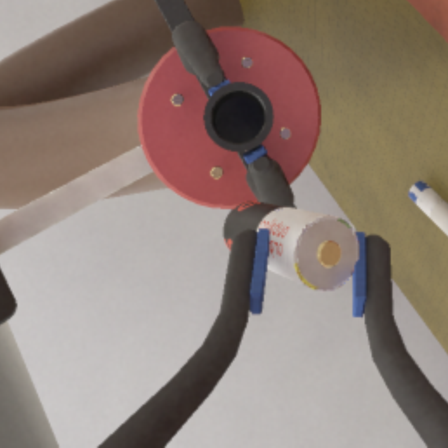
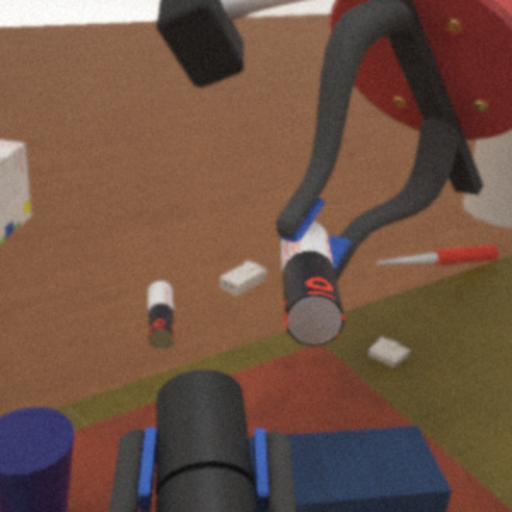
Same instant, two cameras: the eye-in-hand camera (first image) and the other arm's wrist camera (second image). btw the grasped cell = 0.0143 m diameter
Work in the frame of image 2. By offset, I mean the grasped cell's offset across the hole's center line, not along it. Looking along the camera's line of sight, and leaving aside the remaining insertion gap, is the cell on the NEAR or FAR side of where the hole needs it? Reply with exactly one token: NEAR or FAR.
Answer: NEAR

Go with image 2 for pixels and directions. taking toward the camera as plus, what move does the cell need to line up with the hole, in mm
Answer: -6.6 mm

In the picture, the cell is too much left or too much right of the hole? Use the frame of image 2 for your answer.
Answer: Too much right

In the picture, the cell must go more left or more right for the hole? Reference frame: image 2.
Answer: More left

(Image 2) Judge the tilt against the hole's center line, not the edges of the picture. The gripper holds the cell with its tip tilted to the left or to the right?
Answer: The tip is tilted to the left.

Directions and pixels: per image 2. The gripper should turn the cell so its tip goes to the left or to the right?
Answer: So the tip goes to the right.

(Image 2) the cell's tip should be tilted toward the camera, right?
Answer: no

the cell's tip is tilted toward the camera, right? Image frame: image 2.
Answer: yes
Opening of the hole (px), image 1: [239, 116]
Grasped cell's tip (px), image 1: [249, 229]
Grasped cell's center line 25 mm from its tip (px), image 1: [283, 239]
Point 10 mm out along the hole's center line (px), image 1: [238, 114]
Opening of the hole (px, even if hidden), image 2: [200, 399]
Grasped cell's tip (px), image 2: [314, 320]
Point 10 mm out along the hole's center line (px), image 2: [198, 365]
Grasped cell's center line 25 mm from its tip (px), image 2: [308, 275]
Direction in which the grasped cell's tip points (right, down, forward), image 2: [-0.02, 0.35, -0.94]
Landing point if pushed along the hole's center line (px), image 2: [324, 359]
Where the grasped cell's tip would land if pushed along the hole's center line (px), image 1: [249, 224]

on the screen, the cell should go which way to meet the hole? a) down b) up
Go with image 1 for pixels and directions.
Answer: b

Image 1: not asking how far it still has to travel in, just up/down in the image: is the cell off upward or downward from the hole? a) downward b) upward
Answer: a
